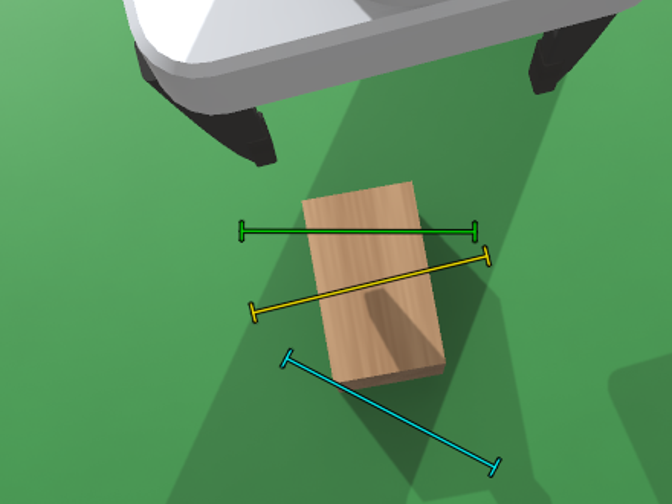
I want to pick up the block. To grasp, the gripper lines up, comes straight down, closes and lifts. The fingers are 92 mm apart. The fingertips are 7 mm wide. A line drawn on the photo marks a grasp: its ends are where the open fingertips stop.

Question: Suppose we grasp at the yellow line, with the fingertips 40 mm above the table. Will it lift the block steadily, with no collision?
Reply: Yes.
